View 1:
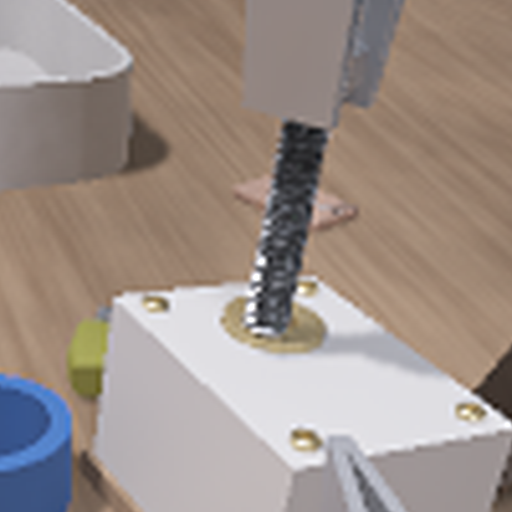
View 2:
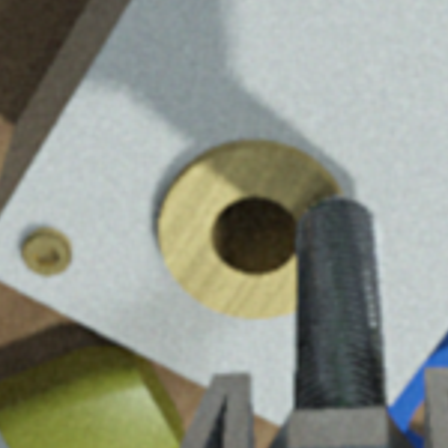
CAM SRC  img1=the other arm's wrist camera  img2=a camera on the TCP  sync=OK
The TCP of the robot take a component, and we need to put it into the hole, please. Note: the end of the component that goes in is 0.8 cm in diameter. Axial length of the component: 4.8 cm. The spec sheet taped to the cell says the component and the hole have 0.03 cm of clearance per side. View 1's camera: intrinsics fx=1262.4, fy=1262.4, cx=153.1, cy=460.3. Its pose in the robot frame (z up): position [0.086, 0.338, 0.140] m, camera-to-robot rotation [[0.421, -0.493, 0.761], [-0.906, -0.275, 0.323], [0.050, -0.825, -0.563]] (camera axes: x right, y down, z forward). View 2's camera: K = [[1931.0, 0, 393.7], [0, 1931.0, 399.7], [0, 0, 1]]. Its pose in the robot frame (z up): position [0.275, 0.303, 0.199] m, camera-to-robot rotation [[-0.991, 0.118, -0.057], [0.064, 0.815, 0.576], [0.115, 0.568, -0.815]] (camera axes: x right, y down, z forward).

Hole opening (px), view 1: x=274, y=318
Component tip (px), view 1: x=265, y=325
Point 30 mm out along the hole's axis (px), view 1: x=308, y=151
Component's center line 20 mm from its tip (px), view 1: x=288, y=213
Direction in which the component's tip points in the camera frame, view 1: [-0.14, 0.85, 0.52]
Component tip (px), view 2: x=338, y=231
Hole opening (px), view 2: x=255, y=236
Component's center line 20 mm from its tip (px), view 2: x=339, y=336
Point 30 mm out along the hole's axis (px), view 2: x=247, y=401
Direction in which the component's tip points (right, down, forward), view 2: [-0.03, -0.53, 0.85]
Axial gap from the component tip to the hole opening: 2.0 mm
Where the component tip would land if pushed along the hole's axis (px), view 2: x=338, y=222
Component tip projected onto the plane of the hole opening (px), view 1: x=263, y=335
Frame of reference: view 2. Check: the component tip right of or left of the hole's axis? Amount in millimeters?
8.0 mm right
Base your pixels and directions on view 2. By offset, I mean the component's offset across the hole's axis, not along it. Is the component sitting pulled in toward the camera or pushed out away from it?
Pulled in toward the camera, 1.7 mm.
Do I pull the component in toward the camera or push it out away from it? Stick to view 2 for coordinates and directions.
Push it out away from the camera, 1.7 mm.
